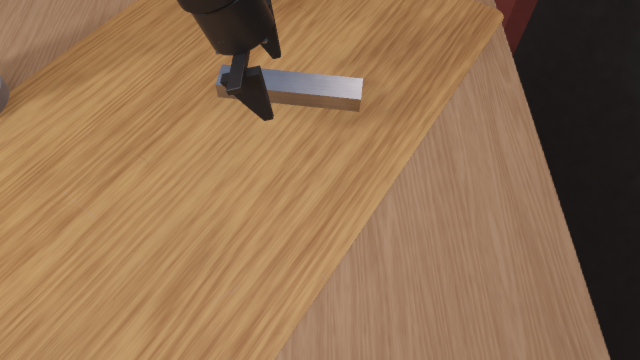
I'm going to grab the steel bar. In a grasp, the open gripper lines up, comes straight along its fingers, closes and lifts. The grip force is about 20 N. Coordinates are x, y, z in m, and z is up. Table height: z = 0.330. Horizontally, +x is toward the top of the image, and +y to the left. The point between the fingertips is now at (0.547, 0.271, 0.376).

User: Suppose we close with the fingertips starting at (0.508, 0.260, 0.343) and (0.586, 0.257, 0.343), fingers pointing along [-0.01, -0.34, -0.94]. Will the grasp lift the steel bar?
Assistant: No.
